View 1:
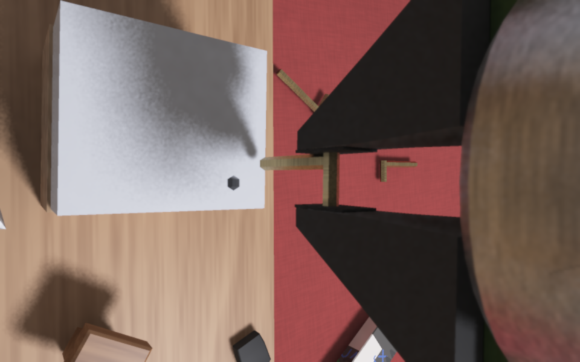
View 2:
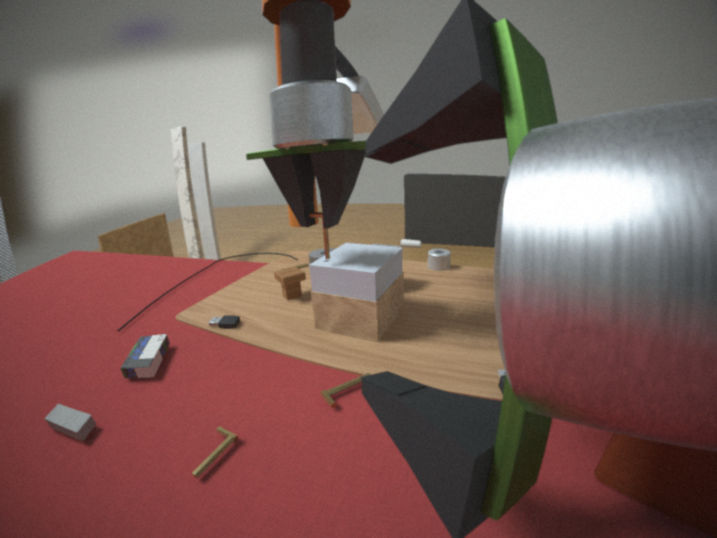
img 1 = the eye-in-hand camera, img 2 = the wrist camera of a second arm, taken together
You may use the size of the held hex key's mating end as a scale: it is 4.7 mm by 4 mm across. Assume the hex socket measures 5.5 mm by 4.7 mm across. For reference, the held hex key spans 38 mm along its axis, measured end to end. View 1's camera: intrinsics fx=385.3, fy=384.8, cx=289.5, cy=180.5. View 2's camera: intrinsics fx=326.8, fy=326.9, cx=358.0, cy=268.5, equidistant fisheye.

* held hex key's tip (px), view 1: (264, 163)
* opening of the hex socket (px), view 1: (233, 182)
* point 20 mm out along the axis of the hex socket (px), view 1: (263, 184)
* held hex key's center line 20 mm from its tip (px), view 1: (297, 162)
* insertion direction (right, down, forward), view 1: [-0.58, -0.01, 0.81]
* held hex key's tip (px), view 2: (327, 258)
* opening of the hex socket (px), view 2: (326, 260)
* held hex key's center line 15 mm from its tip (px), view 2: (326, 241)
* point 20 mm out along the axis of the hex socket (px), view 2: (324, 238)
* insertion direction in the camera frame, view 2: [0.05, 0.93, 0.35]
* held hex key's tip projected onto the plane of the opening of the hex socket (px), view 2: (328, 265)
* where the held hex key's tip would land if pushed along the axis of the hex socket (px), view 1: (256, 164)
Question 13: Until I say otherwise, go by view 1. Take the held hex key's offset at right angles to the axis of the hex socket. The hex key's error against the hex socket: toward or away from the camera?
Away
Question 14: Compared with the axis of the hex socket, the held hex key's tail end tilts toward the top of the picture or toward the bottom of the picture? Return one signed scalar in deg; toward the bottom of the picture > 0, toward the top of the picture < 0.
0
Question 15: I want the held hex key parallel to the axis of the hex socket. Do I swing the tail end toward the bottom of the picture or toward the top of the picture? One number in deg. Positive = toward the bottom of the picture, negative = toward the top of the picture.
0
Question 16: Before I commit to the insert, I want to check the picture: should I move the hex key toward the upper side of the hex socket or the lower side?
Move it toward the lower side in the picture.
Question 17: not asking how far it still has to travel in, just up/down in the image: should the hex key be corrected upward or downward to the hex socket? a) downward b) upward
a
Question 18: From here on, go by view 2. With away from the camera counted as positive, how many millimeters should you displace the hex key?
11.5 mm
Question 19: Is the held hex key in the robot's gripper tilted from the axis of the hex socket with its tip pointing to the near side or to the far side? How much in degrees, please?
0°
